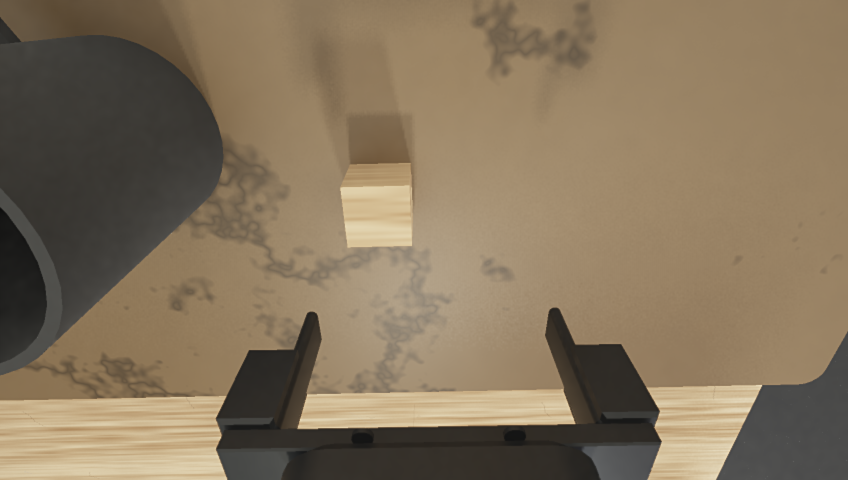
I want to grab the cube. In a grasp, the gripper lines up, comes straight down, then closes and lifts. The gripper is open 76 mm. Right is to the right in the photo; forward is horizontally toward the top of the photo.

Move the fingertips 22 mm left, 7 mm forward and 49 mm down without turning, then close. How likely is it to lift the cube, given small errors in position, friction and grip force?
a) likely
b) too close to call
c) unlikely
a

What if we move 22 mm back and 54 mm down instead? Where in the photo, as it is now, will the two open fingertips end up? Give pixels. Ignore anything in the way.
[348, 286] and [510, 283]
